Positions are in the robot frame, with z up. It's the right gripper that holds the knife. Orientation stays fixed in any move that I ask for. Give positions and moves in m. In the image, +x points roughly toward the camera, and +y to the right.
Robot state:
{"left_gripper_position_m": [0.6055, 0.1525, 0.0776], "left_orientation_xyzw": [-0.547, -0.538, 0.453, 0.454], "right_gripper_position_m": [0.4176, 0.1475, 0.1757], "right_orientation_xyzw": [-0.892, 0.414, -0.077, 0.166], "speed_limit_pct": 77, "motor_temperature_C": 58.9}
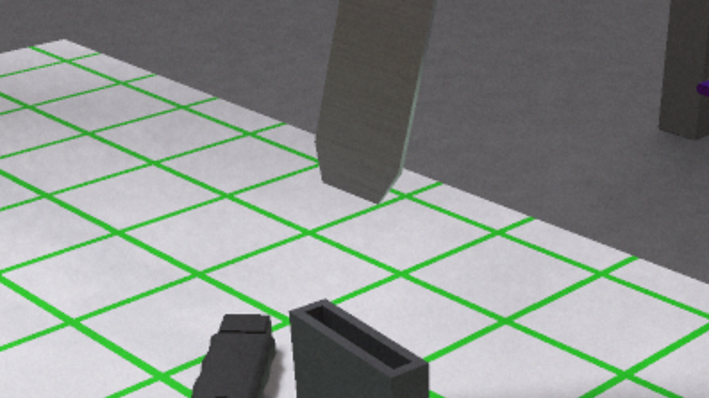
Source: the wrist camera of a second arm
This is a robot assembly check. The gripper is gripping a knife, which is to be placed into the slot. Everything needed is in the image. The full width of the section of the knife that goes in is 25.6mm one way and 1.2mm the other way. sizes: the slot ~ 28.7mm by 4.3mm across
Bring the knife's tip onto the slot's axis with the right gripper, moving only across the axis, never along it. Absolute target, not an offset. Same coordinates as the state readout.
[0.4754, 0.1533, 0.1757]
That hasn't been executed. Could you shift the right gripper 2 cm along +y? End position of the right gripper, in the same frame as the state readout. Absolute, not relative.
[0.4176, 0.1675, 0.1757]
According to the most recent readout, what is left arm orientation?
[-0.547, -0.538, 0.453, 0.454]
